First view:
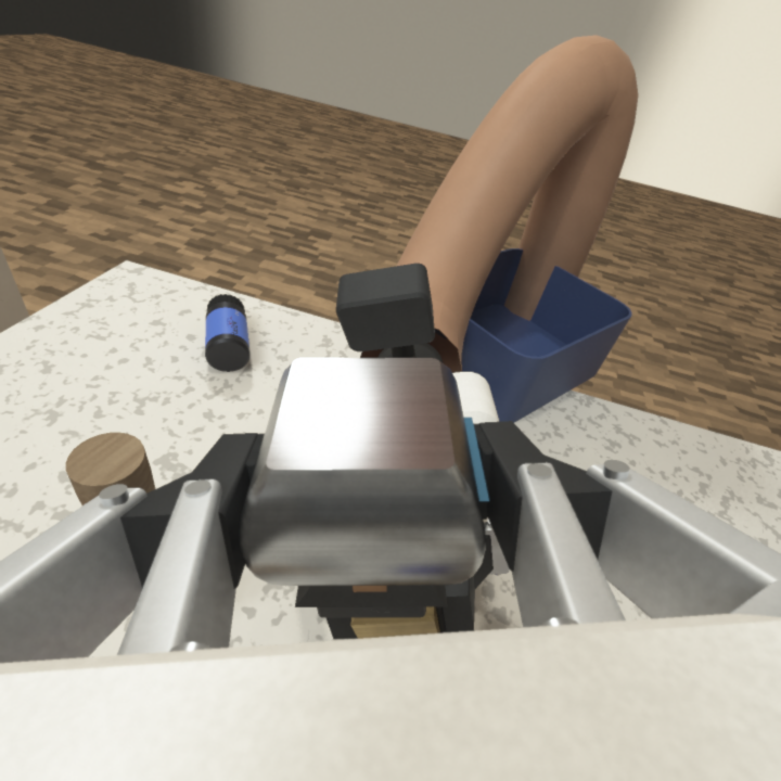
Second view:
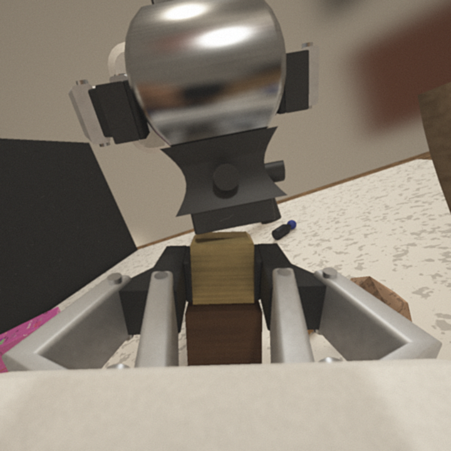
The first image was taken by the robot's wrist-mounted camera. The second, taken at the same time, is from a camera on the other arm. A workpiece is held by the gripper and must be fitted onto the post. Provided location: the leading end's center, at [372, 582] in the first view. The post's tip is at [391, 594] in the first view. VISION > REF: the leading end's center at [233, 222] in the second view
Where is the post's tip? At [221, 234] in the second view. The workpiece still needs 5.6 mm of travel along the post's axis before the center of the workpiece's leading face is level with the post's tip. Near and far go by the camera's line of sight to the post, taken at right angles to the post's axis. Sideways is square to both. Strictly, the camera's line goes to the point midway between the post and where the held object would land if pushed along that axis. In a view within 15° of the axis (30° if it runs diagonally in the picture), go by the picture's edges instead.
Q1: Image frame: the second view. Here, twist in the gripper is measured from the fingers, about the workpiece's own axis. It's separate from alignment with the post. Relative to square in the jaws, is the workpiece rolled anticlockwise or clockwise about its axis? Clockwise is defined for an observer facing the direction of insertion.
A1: Clockwise
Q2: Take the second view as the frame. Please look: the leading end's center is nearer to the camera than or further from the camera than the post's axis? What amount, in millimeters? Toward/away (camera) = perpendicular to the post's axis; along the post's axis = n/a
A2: 1.3 mm nearer
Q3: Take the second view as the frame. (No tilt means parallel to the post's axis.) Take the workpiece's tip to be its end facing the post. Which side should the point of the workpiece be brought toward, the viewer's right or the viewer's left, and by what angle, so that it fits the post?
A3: The viewer's left, 10°
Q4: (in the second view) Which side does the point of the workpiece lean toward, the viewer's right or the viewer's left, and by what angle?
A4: The viewer's right, 10°
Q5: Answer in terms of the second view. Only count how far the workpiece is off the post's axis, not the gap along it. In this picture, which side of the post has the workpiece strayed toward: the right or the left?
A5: It has strayed toward the right.
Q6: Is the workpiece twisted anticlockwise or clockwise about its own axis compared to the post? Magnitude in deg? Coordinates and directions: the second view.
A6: 2° anticlockwise
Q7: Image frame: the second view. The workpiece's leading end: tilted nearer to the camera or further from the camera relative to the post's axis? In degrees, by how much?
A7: 1° further
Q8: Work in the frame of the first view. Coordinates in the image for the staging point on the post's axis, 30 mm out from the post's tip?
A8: [372, 542]
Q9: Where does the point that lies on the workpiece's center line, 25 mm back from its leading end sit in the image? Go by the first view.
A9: [370, 536]
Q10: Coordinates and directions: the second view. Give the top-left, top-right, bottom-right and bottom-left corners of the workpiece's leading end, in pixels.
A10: [197, 224], [265, 210], [276, 219], [194, 235]
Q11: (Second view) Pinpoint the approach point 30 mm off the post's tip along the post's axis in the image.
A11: [220, 161]
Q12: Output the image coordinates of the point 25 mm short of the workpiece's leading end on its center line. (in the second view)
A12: [221, 160]
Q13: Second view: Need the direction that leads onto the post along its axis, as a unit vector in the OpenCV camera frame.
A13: [0.02, 0.98, 0.20]
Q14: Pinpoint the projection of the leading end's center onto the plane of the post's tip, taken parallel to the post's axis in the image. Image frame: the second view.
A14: [233, 235]
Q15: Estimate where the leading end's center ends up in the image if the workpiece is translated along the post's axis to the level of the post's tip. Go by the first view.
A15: [376, 591]
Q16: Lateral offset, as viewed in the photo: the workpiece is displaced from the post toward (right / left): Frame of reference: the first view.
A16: Left
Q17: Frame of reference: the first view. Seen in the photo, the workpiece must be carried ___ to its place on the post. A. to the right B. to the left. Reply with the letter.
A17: A
